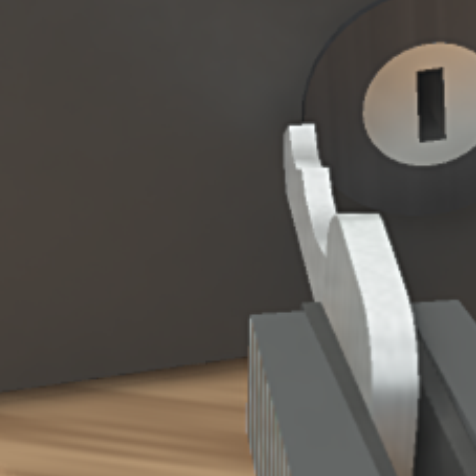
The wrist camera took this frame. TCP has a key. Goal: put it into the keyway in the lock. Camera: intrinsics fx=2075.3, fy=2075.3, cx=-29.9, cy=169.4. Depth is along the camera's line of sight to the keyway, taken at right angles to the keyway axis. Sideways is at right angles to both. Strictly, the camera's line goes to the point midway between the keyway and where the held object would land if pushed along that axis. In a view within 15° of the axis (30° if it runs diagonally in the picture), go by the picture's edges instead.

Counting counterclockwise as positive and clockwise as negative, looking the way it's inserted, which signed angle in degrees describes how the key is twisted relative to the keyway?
-6°
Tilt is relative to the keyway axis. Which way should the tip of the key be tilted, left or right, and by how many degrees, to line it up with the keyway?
Left, 3 degrees
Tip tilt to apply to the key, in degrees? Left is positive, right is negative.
+3°
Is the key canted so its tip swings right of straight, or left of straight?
Right
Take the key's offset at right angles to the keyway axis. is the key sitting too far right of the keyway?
no
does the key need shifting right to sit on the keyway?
yes
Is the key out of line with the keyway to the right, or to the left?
left
